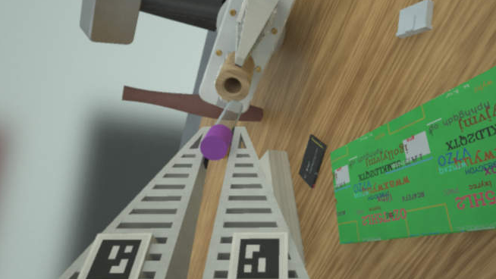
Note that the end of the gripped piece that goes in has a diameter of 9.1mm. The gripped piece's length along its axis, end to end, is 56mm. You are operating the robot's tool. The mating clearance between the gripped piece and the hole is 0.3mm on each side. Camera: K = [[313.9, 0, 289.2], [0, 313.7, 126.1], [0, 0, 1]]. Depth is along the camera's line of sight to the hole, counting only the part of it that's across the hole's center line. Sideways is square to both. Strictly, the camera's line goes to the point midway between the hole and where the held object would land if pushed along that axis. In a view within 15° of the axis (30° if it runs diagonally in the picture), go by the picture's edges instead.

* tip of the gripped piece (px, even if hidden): (235, 106)
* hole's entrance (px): (232, 86)
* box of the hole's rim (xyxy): [223, 78, 241, 94]
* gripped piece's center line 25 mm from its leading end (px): (227, 121)
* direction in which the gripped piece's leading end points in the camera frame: [-0.01, -0.36, 0.93]
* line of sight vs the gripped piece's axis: 20 degrees
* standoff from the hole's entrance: 2 mm
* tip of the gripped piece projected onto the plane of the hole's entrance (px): (235, 105)
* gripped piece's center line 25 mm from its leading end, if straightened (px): (228, 129)
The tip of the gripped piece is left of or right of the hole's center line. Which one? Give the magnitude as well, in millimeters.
5 mm right
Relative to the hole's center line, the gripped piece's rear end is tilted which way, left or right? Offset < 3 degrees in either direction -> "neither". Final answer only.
left
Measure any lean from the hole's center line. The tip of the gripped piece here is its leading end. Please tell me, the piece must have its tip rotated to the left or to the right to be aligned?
To the left.
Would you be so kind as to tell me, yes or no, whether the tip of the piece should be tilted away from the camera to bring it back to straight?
No
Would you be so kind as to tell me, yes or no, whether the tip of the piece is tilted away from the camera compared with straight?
Yes
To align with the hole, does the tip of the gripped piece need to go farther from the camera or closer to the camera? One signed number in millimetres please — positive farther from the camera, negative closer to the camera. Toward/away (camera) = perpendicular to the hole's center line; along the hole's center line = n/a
-11
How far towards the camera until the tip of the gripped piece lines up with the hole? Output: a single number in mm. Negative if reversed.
11
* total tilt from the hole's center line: 10 degrees
